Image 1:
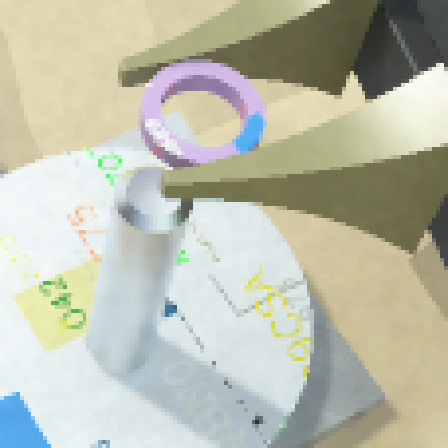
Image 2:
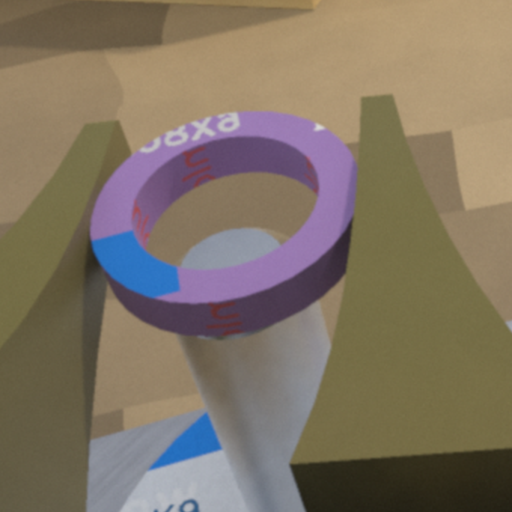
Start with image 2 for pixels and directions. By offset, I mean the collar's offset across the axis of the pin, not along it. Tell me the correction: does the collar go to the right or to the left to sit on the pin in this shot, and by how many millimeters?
To the left, 1.3 millimeters
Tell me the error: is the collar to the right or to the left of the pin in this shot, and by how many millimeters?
To the right, 1.3 millimeters
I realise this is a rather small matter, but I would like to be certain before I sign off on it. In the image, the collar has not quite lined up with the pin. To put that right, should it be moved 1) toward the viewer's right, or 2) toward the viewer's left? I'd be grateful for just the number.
2
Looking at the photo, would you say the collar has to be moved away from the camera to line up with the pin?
Yes
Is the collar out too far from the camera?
No
